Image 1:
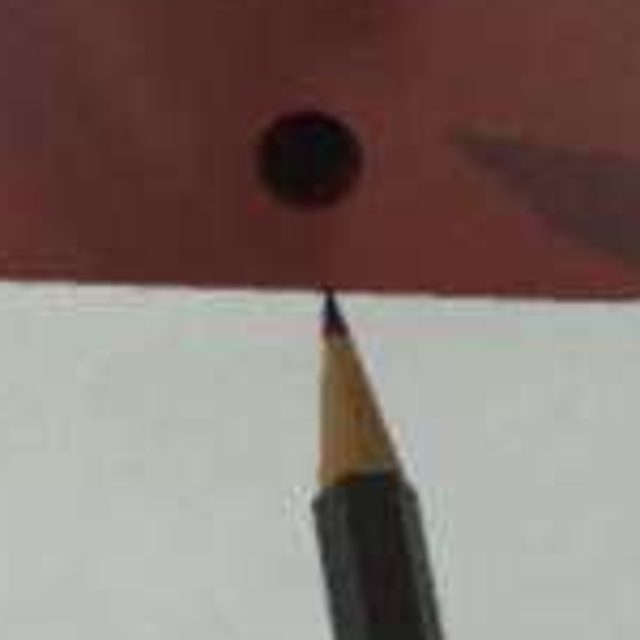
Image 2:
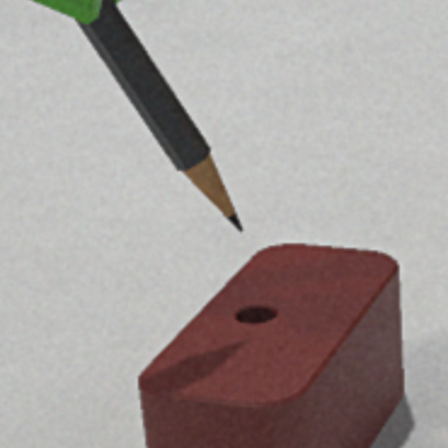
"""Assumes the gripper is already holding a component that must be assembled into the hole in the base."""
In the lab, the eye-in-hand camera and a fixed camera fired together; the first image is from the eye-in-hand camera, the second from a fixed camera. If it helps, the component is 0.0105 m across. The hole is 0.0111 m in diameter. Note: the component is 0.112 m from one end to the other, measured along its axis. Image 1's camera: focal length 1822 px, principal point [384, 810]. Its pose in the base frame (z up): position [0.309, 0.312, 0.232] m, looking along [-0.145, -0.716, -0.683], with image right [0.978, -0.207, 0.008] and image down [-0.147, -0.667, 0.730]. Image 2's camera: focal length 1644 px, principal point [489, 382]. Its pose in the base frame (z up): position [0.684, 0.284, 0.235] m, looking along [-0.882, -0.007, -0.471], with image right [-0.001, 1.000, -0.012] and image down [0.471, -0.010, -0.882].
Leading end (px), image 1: [328, 293]
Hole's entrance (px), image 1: [309, 162]
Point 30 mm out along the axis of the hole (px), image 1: [303, 310]
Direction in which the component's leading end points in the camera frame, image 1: [-0.16, -0.94, 0.30]
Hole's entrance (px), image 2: [256, 314]
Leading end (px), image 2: [242, 231]
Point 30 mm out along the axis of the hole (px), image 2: [247, 211]
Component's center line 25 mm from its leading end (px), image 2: [190, 153]
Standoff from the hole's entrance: 25.4 mm
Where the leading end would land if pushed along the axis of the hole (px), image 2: [249, 317]
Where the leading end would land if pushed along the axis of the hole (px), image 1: [331, 170]
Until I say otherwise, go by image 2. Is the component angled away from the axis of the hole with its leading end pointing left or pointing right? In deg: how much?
27.0 degrees right
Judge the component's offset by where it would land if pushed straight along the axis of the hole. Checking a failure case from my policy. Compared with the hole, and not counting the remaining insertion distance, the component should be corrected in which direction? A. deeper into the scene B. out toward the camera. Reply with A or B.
A
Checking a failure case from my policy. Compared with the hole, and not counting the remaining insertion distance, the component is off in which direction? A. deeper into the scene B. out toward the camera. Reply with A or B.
B
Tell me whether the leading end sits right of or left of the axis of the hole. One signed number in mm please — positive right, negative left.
-1.7
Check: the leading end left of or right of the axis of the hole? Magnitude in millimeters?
1.7 mm left
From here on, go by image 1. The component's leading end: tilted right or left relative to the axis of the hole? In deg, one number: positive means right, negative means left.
-10.1
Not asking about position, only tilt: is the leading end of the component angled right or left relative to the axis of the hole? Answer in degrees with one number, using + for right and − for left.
-10.1
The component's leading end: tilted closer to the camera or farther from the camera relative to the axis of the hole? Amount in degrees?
25.2 degrees closer
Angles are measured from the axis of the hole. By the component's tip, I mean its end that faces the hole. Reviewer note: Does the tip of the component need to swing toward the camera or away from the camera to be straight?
The tip needs to swing 25.2° away from the camera.
